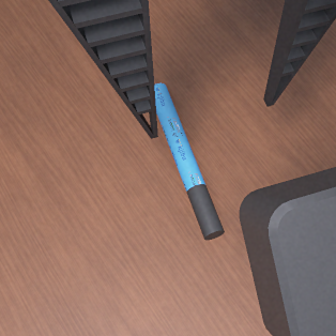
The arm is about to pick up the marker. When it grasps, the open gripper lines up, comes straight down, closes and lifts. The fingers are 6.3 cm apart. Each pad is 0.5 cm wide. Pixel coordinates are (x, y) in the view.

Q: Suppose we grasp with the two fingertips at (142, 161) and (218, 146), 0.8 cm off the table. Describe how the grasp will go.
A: It's held firmly, and lifts cleanly.
